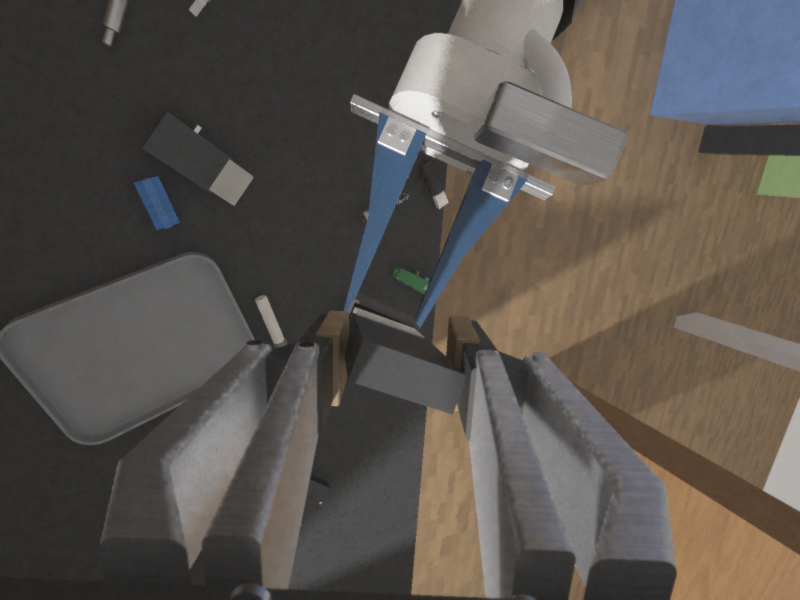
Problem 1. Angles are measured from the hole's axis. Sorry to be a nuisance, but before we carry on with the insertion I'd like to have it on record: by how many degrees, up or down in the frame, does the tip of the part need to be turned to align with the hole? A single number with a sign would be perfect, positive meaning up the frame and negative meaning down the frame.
-2.6°

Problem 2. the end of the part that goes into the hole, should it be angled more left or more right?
right

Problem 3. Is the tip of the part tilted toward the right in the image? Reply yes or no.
no

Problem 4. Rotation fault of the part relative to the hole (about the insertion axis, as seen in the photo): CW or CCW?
CCW

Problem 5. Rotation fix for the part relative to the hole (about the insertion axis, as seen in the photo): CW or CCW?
CW

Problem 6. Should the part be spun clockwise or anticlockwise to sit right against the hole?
clockwise

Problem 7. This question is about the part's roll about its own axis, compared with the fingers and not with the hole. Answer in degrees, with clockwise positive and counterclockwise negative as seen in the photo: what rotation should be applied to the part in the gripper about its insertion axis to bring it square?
-18.6°

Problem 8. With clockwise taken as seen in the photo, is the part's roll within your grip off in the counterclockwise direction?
No

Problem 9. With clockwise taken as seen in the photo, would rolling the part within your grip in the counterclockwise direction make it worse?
No
